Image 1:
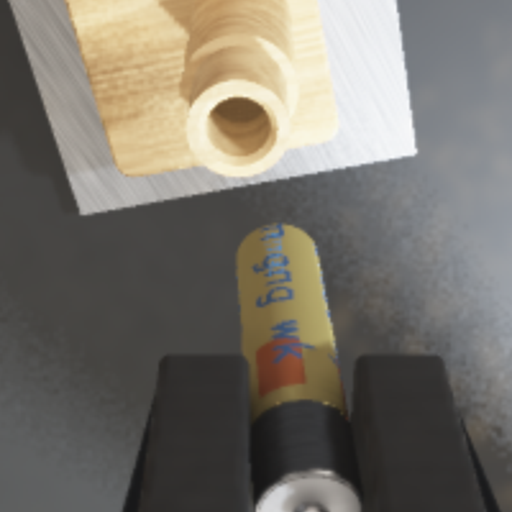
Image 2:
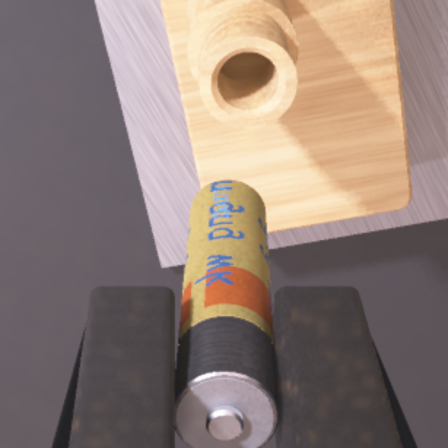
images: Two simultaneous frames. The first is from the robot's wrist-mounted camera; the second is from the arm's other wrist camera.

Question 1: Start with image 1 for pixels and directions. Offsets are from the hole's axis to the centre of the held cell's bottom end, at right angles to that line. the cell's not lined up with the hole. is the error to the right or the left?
to the right
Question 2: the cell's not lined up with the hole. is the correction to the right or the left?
to the left
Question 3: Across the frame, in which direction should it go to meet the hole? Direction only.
left
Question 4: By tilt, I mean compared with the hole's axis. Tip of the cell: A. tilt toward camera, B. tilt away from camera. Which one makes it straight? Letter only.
B
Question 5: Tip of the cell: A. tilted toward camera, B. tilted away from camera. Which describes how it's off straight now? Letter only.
A
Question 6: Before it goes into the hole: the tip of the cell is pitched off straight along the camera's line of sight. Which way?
Toward the lens
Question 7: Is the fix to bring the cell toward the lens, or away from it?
Away from the lens, 1.9 mm.
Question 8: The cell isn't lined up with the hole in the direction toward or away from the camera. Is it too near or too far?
Too near
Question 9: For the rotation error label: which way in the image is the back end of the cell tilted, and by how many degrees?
Right, 3°
